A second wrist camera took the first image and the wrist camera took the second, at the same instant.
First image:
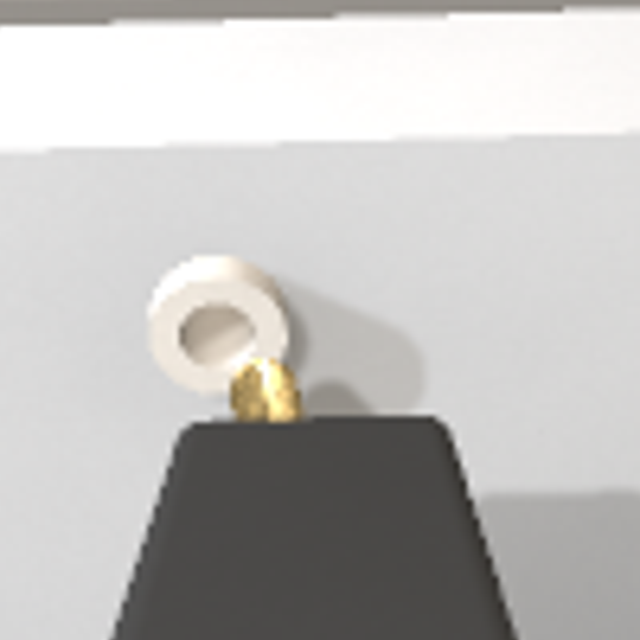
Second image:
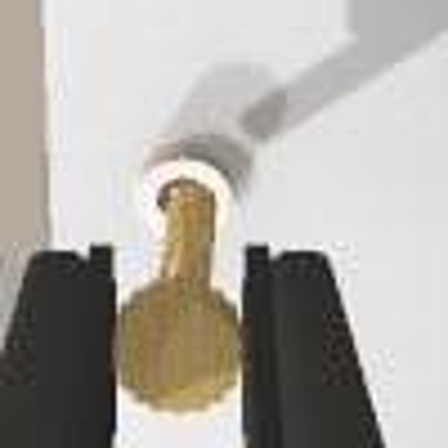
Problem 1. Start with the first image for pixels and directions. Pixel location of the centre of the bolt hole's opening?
(217, 336)
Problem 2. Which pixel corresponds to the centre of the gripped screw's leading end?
(263, 387)
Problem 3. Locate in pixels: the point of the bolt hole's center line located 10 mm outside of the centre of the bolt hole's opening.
(213, 413)
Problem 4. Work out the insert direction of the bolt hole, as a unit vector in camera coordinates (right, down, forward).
[0.00, -0.45, 0.89]
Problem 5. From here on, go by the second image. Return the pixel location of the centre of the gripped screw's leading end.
(193, 202)
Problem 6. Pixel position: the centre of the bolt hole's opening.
(183, 200)
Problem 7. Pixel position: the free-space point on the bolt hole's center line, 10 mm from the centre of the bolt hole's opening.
(183, 255)
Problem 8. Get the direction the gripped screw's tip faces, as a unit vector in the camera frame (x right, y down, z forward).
[0.06, -0.36, 0.93]
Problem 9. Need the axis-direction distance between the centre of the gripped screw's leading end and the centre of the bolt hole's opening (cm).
0.54 cm
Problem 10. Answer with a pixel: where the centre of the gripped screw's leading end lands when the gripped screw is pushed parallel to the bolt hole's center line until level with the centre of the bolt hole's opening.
(192, 173)
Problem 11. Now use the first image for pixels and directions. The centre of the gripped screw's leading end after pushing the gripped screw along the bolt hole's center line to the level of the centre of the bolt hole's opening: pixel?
(265, 346)
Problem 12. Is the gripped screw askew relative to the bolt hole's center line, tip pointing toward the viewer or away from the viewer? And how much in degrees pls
Can't tell exactly from this view: somewhere between 1.0° toward and 30.0° away. I'd look again from closer, or from another side.
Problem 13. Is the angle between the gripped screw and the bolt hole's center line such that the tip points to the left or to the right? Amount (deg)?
Hard to tell from this view: probably between 11.0° left and 20.0° right. A closer look or another angle would help.
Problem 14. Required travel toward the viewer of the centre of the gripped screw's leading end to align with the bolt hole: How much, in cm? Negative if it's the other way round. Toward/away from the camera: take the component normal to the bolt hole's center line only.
0.07
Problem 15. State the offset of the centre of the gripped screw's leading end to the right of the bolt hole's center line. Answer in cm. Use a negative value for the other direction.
0.35
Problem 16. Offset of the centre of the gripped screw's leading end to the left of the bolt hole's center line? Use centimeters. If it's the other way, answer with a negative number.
-0.35
